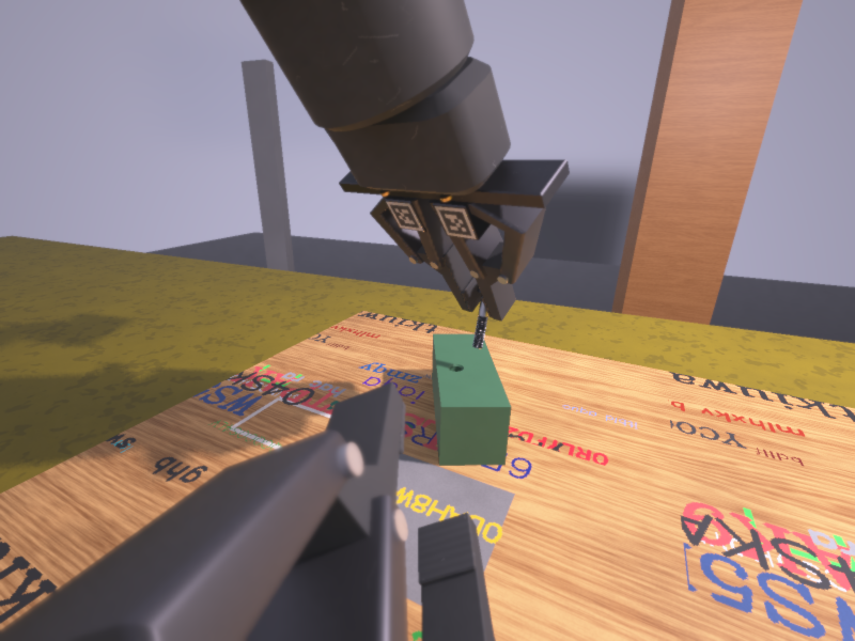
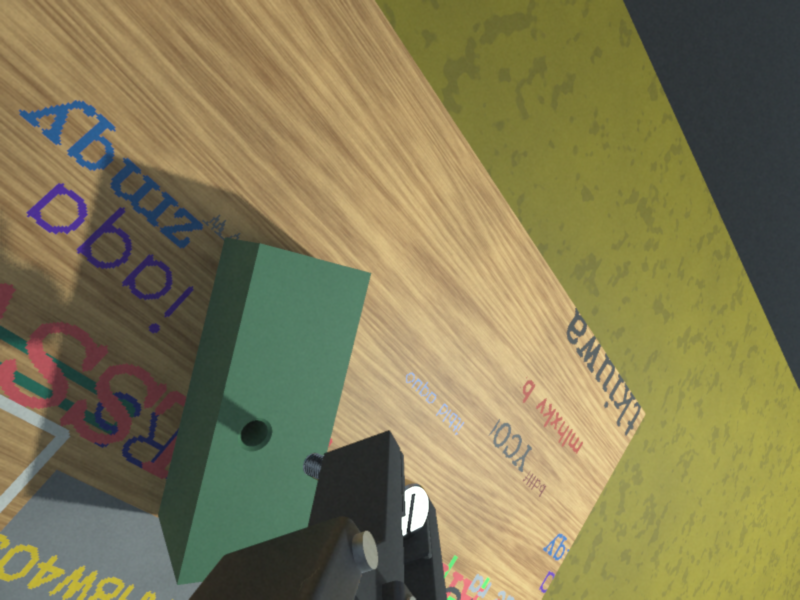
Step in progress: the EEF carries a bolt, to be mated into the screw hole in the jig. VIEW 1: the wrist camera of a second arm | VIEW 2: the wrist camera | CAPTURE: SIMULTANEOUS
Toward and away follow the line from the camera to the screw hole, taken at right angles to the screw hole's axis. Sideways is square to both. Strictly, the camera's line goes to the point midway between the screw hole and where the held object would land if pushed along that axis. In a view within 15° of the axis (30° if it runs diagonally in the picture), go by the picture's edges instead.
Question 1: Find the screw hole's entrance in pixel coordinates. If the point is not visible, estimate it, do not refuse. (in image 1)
(455, 367)
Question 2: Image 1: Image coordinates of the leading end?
(477, 347)
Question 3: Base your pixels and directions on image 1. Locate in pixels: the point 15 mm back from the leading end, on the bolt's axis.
(482, 321)
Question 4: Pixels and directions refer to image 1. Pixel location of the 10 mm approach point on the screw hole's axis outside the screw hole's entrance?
(456, 351)
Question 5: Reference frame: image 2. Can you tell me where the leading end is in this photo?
(312, 463)
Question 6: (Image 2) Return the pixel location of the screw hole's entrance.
(255, 434)
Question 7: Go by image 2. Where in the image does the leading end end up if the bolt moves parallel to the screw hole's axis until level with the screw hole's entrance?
(292, 442)
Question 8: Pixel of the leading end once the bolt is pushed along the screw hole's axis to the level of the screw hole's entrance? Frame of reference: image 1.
(475, 369)
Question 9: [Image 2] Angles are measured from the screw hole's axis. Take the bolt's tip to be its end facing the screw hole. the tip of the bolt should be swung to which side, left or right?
right
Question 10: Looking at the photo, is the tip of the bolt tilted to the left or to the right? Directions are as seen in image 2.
To the left.
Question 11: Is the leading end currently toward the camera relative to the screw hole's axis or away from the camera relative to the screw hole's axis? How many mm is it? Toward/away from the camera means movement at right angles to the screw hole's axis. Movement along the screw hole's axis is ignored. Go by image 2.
9.8 mm away
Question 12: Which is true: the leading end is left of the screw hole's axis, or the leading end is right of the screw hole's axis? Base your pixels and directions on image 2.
right
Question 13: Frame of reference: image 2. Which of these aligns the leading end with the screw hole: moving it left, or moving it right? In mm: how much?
5.8 mm left
